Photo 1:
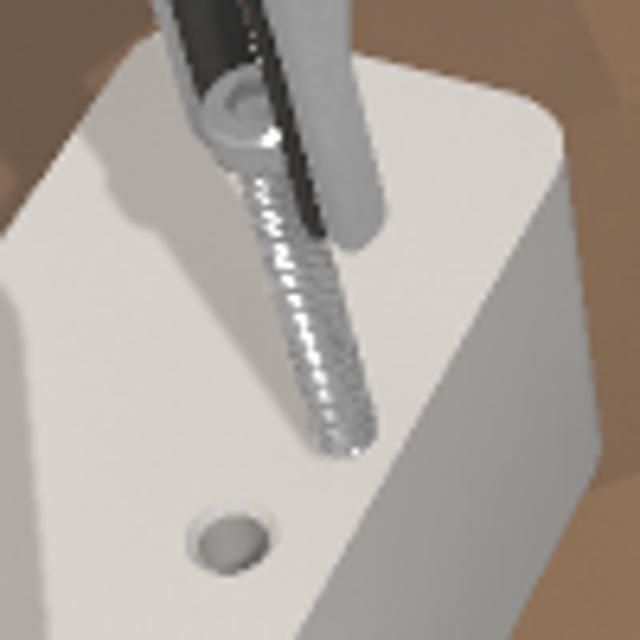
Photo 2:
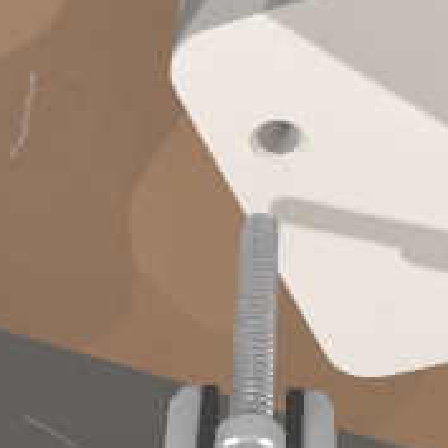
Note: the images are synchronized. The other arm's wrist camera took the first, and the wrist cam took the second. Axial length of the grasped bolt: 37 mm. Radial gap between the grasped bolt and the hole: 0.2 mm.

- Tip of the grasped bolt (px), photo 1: [346, 433]
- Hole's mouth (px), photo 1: [231, 536]
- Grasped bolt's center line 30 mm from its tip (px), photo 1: [274, 170]
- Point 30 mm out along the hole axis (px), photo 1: [162, 275]
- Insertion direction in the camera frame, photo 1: [0.02, 0.61, 0.79]
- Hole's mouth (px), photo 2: [278, 142]
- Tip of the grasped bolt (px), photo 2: [260, 225]
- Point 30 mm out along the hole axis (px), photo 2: [269, 326]
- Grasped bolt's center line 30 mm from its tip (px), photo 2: [251, 408]
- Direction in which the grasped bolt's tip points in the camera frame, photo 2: [0.04, -0.68, 0.73]
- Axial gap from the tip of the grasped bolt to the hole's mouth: 3.9 mm
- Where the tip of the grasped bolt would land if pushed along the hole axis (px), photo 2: [262, 204]
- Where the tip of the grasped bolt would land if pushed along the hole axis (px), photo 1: [353, 465]

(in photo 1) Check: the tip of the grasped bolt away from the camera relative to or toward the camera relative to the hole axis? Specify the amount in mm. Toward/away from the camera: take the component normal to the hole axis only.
Away, 3.8 mm

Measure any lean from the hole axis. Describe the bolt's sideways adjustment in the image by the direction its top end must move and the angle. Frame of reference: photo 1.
Right, 2°

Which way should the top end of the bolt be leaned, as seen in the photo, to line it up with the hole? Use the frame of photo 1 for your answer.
Right
